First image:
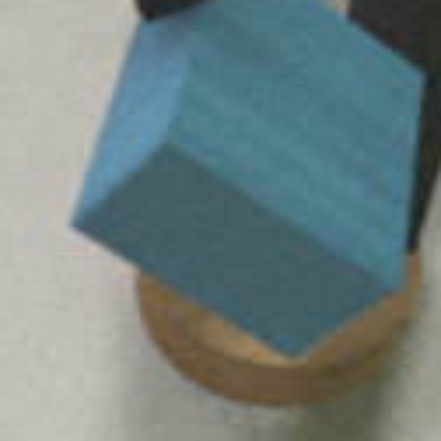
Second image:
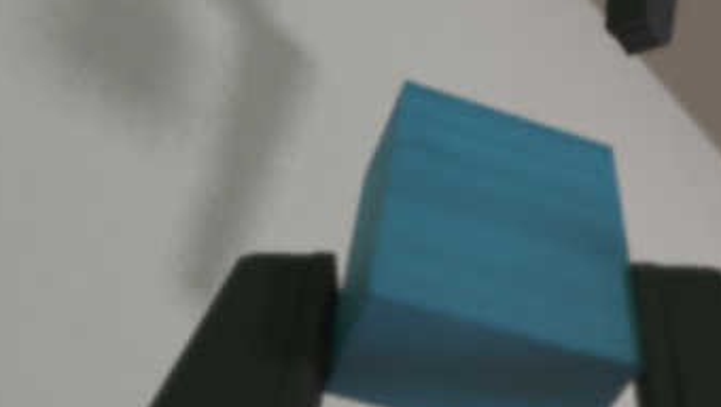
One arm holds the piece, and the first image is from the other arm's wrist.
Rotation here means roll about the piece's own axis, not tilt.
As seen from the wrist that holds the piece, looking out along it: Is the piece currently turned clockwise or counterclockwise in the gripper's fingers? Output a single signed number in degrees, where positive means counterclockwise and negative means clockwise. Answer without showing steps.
-20.2

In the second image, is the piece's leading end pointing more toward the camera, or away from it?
Away

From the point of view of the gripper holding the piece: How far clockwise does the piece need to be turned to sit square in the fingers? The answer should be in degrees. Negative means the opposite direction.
-20.2
